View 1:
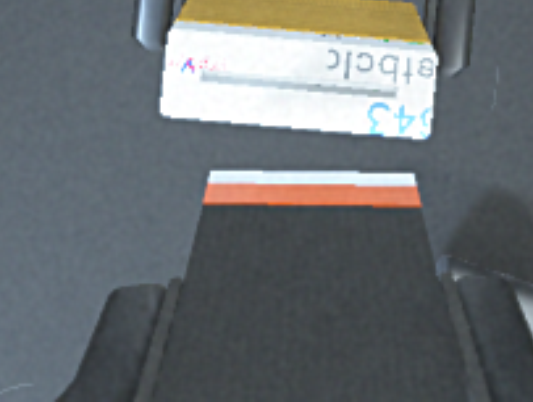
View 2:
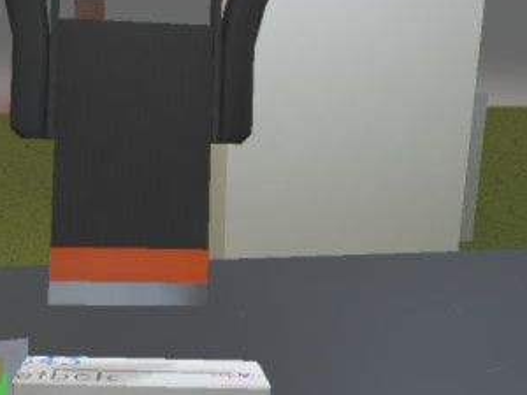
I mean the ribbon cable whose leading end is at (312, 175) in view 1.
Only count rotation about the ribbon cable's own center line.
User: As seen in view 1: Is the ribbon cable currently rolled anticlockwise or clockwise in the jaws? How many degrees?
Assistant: clockwise, 2°

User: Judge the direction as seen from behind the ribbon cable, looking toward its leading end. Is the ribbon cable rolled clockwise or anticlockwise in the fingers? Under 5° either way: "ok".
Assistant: ok

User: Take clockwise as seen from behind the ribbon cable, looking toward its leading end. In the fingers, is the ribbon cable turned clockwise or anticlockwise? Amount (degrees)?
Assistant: clockwise, 2°
